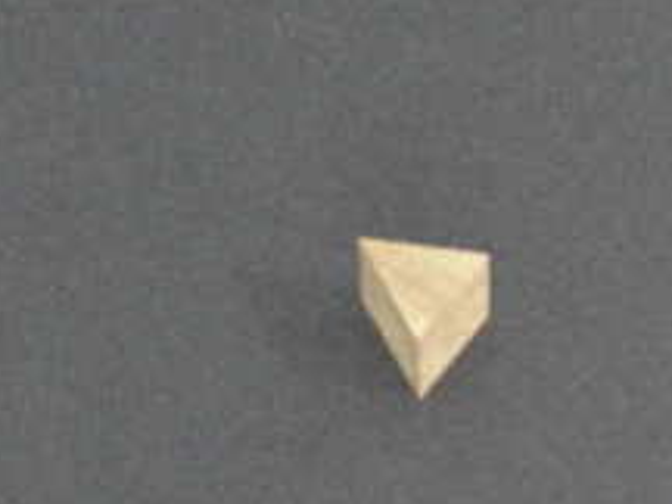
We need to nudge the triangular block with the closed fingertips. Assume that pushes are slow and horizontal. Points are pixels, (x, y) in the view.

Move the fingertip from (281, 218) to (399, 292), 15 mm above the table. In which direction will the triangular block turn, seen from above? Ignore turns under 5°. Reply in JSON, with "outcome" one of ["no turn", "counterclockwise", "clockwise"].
{"outcome": "no turn"}
